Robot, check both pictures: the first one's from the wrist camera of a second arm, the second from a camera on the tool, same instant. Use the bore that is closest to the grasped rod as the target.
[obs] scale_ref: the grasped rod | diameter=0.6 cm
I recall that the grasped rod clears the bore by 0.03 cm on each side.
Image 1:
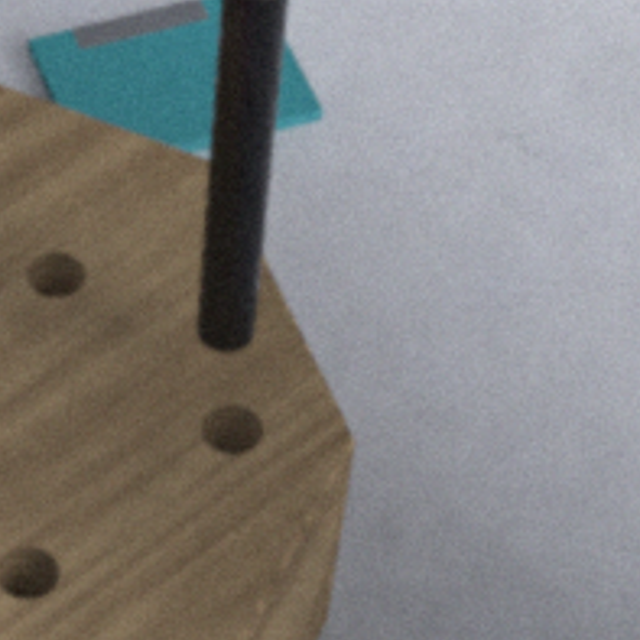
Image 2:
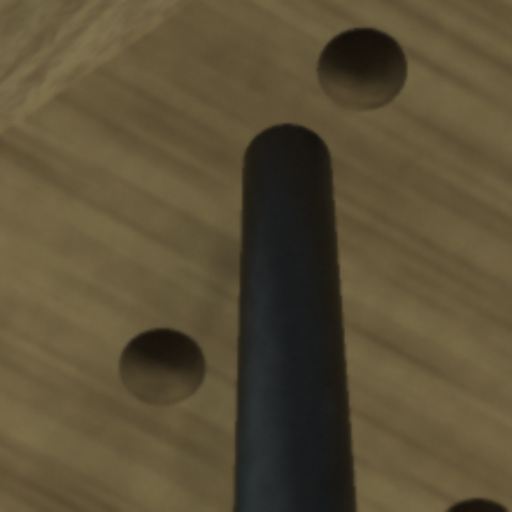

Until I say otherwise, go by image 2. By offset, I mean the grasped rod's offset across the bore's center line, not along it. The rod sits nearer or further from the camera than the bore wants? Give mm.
Further, 2.3 mm.

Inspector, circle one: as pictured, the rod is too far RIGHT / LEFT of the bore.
Left

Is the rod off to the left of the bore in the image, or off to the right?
It's off to the left.

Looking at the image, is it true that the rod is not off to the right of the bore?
Yes
